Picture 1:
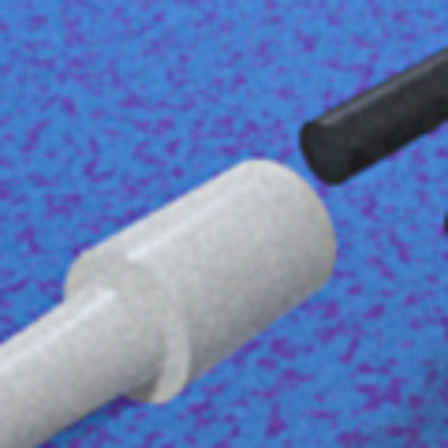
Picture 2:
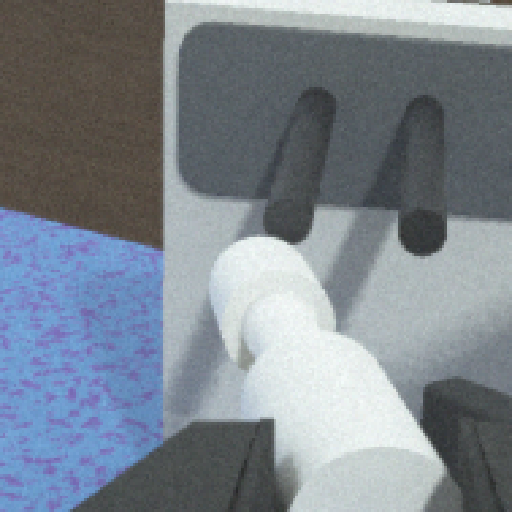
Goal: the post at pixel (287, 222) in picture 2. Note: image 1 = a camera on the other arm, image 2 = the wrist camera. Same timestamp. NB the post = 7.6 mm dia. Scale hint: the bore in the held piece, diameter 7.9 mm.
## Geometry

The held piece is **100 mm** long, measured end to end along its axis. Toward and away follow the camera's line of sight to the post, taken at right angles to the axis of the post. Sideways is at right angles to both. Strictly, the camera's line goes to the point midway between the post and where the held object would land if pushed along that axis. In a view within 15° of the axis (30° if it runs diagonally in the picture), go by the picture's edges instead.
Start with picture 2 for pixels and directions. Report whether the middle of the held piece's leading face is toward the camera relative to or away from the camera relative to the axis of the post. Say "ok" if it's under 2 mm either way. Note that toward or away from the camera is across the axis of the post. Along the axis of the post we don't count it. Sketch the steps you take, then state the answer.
Picture 2: leading end at (260, 287), post at (287, 222)
Picture 1: leading end at (276, 228), post at (322, 153)
Let g be the gap along the axis, d the offset away from picture 2's camera, and s the offset to the right in picture 2
s ≈ -1.4 mm
In picture 2 it looks 10.6 mm out along the axis: 0.33 g + 0.94 d + 0.01 s = 10.6
In picture 1 it looks 8.2 mm out along the axis: 0.83 g + 0.45 d - 0.33 s = 8.2
Solving: g = 4.0 mm, d = 9.9 mm
=> away
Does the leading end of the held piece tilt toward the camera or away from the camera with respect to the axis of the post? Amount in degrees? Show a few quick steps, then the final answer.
Leading end at (260, 287)
50 mm back along its center line: (304, 379)
If it were straight, that would be at (220, 433)
The difference has a component of 67.8 px toward the camera
At about 7.28 px/mm, that's 67.8 / 7.28 = 9.3 mm
Its back end leans asin(9.3 / 50) = 11° that way, so its leading end points away from the camera
=> away, 11 degrees
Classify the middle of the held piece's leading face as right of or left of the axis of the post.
left
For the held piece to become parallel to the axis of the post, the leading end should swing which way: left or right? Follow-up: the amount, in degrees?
right, 9 degrees
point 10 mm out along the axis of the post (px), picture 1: (250, 194)
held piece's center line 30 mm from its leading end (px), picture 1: (80, 355)
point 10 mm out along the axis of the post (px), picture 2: (281, 244)
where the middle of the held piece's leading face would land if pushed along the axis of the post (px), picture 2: (262, 278)
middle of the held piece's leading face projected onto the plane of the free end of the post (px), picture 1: (304, 212)
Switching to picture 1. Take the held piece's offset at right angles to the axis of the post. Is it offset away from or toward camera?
Away
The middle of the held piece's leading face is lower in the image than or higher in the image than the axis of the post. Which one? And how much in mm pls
lower, 4.4 mm
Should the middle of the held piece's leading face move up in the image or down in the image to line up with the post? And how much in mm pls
up, 4.4 mm
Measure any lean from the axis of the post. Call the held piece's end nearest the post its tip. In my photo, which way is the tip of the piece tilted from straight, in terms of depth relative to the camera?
Away from the camera
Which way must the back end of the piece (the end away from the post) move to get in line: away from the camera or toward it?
Away from the camera
